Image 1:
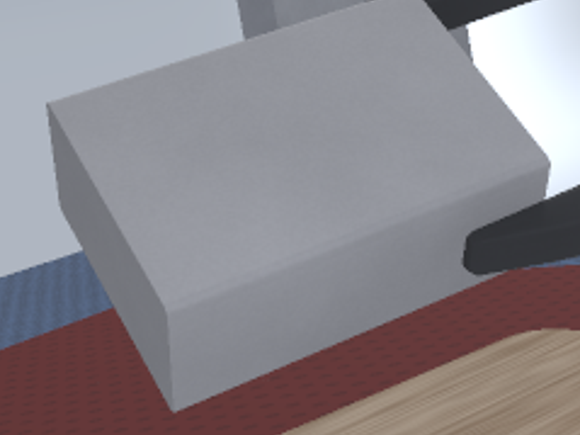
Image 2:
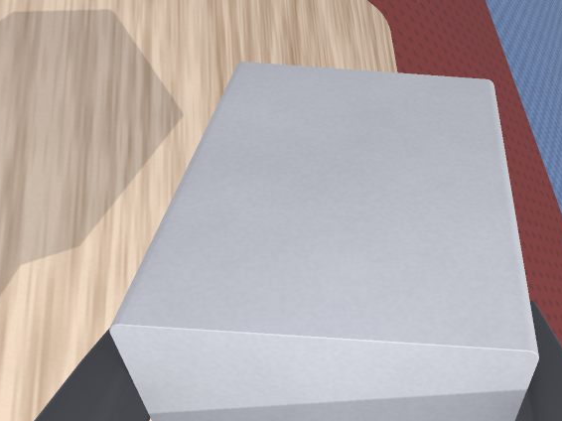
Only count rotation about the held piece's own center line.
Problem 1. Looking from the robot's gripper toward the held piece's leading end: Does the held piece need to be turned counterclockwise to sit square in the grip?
Yes
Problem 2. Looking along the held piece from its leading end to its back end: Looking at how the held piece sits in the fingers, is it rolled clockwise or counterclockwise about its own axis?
Counterclockwise
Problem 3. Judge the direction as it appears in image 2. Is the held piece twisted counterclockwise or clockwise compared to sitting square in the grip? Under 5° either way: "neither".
neither
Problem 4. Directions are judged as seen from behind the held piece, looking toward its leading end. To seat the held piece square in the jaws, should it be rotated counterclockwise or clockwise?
Counterclockwise
